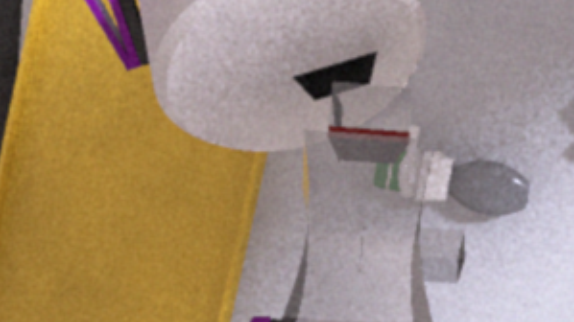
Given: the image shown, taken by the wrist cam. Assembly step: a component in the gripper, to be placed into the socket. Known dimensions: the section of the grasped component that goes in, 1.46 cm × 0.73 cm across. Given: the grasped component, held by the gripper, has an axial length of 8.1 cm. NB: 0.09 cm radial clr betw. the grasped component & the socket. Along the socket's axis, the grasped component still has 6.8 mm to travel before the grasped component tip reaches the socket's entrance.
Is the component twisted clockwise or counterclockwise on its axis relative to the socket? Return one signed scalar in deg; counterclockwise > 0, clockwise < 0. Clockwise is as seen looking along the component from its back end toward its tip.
-11
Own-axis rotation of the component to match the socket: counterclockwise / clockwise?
counterclockwise
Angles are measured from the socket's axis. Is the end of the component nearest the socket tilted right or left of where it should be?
right
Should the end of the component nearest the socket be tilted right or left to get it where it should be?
left
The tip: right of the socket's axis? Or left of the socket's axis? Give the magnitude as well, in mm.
right, 5 mm
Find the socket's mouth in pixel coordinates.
[338, 78]
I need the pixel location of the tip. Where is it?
[370, 95]
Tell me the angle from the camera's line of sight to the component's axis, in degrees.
53 deg
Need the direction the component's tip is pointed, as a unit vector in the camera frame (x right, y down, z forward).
[0.03, -0.78, 0.63]
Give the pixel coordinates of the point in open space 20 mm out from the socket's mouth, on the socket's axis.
[366, 160]
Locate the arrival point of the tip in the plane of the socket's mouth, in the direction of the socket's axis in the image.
[361, 69]
